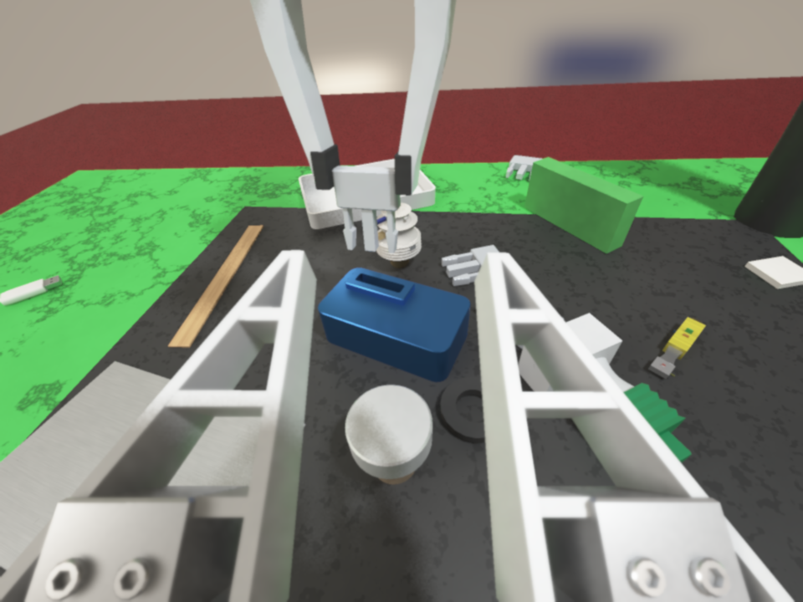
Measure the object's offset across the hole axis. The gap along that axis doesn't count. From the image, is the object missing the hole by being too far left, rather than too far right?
Yes
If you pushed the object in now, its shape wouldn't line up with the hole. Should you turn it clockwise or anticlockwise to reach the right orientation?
Turn it clockwise.
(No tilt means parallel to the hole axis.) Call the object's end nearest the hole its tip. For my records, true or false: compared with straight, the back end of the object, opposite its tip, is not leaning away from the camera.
False
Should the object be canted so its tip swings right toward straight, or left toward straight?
Right
